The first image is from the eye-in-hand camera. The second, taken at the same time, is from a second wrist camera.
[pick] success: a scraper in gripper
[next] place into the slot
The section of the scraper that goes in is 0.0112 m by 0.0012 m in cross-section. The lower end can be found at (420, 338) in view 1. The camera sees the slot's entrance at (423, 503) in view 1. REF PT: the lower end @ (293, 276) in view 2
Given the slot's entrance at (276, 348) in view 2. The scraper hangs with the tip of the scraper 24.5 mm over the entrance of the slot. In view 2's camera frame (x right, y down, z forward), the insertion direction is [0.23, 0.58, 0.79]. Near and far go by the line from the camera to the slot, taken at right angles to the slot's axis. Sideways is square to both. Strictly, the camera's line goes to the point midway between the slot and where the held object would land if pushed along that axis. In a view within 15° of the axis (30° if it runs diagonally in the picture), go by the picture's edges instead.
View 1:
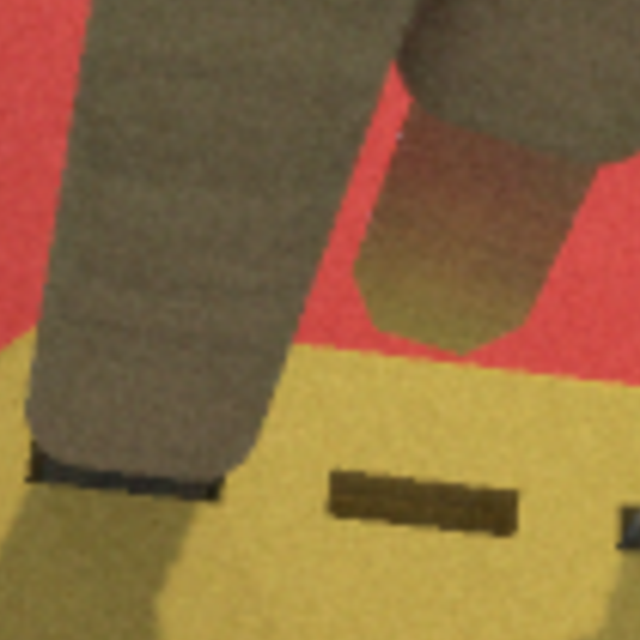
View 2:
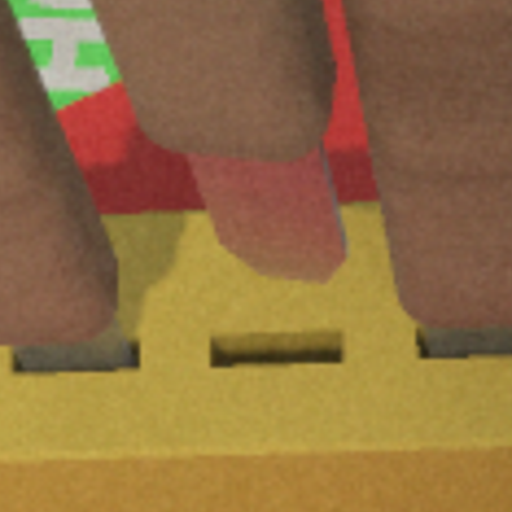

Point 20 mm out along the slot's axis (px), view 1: (470, 413)
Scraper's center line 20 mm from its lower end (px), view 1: (473, 209)
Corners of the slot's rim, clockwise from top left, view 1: (331, 468), (520, 490), (515, 538), (325, 516)
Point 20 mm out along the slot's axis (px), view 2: (251, 268)
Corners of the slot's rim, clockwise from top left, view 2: (209, 335), (342, 329), (344, 362), (210, 367)
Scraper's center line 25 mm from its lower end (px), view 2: (260, 168)
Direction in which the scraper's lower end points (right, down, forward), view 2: [0.23, 0.54, 0.81]
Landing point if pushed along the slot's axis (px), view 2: (320, 375)
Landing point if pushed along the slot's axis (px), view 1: (367, 454)

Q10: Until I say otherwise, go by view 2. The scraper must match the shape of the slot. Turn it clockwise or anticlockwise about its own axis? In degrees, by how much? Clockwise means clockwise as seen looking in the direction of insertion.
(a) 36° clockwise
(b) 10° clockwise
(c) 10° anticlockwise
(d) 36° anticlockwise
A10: c

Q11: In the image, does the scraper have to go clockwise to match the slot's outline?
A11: No.

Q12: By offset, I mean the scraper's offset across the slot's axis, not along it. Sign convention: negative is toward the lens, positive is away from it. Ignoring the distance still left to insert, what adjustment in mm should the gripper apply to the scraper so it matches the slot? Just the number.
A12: 3.8

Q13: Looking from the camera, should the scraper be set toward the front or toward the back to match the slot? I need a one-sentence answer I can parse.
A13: It should be set toward the back.

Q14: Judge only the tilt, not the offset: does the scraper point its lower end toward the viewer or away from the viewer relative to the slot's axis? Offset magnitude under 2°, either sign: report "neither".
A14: Away

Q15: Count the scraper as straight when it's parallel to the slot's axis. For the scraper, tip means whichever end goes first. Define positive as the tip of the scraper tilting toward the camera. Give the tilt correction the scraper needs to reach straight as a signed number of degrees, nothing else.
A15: 3

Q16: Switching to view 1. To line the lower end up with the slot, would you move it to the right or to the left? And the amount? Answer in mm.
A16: 5.0 mm right

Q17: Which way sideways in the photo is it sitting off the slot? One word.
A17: left
